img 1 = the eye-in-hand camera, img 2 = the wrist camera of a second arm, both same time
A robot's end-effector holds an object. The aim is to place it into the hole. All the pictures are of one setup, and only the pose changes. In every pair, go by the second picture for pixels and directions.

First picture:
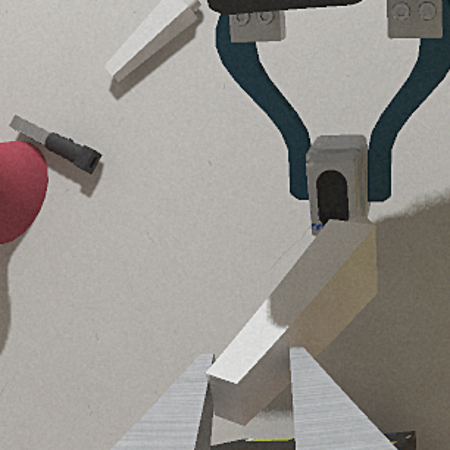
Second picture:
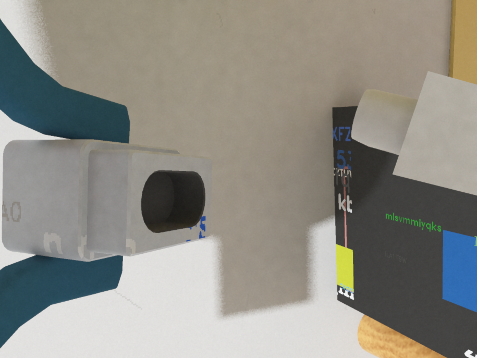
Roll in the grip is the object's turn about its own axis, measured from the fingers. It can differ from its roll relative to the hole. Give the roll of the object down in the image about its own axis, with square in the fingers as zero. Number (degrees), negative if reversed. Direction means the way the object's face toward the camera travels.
1

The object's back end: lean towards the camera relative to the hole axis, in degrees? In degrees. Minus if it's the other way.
-1

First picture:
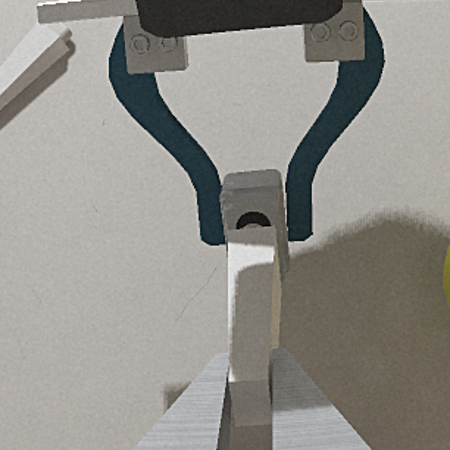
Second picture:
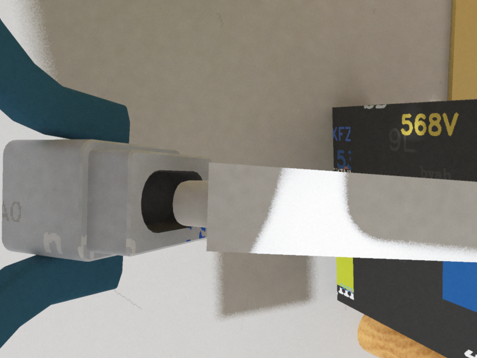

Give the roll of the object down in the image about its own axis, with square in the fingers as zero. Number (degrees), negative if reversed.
0

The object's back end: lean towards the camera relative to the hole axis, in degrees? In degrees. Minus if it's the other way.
0

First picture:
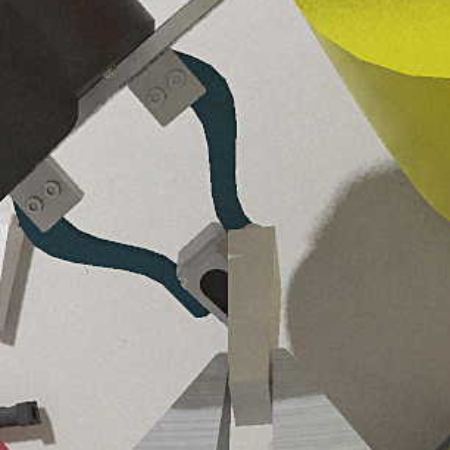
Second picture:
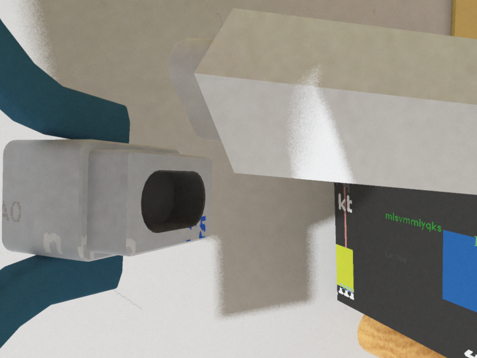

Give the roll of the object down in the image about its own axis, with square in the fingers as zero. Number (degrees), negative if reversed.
0

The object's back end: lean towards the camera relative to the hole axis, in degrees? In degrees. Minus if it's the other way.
1
